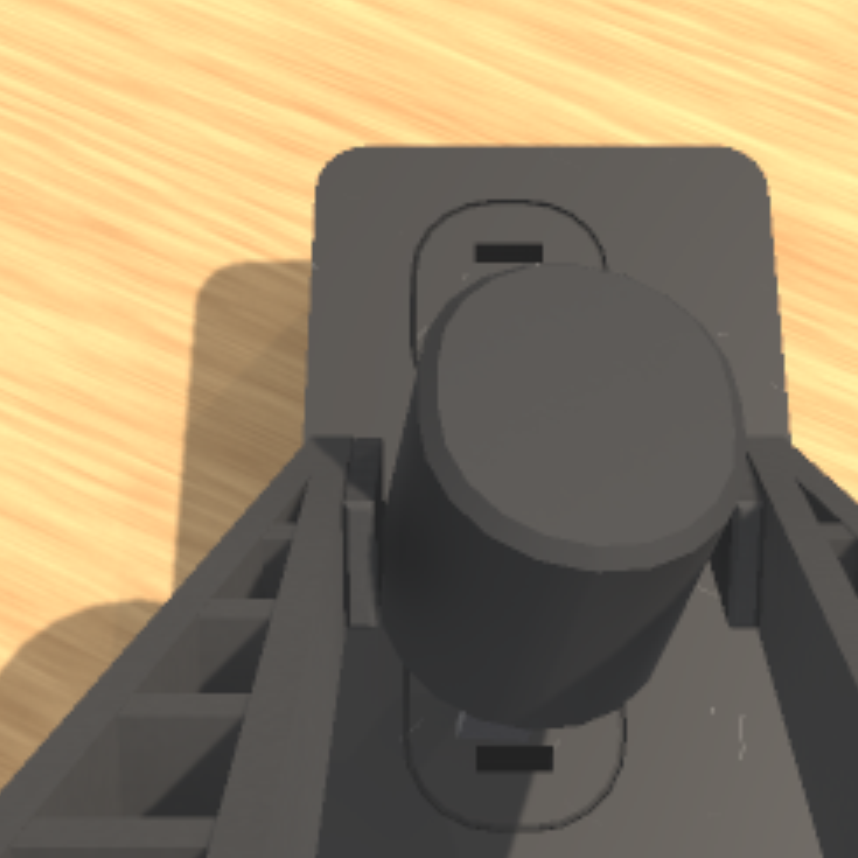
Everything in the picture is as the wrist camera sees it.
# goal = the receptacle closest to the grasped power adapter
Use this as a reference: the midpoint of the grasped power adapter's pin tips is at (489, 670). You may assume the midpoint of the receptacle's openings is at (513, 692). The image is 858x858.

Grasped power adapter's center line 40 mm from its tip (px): (580, 413)
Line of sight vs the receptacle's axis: 17°
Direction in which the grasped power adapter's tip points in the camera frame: [-0.17, 0.63, 0.76]
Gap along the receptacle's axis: 7.0 mm
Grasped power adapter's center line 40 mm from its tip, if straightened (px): (492, 503)
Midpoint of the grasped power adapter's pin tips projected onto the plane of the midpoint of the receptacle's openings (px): (489, 692)
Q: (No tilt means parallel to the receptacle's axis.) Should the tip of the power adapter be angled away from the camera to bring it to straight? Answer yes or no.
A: yes
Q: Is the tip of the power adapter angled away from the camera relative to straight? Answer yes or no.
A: no
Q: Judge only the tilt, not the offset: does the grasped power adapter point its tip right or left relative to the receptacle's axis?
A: Left
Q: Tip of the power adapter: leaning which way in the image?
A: Left
